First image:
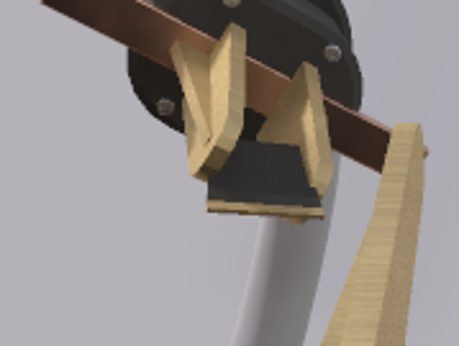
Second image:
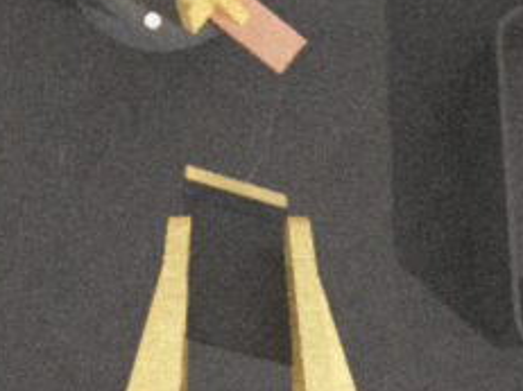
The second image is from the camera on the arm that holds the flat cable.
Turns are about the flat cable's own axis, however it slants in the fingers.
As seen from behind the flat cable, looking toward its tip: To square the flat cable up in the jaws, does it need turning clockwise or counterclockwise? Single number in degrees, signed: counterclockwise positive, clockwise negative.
+22
